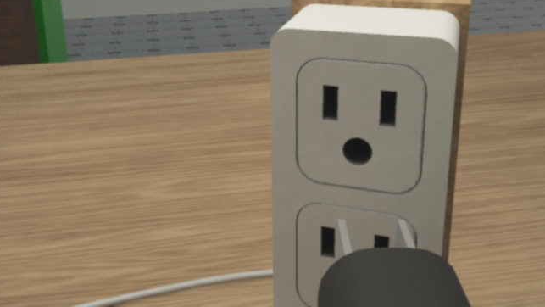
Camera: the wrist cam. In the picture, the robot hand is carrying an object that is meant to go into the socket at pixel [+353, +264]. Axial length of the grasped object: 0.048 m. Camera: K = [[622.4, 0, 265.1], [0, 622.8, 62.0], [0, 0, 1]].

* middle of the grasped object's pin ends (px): x=368, y=251
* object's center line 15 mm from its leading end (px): x=381, y=299
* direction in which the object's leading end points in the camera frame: [-0.01, -0.33, 0.94]
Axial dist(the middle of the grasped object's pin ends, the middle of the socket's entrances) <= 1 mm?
no
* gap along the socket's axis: 10.6 mm
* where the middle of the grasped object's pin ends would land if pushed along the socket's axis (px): x=375, y=225
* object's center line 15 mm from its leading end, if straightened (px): x=356, y=295
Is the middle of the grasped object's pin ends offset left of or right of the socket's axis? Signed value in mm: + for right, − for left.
2.3
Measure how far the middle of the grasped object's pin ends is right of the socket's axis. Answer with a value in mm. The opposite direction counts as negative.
2.3
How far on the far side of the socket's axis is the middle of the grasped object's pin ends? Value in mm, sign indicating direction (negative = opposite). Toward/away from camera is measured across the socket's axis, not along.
-12.4
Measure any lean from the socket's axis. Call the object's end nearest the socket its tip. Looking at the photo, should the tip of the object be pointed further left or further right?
It should be pointed further right.
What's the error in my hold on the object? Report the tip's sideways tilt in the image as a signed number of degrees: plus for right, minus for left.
-18°
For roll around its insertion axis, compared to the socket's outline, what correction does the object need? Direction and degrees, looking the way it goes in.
Counterclockwise 2°
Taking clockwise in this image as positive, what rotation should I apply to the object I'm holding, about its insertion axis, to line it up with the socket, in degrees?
-2°
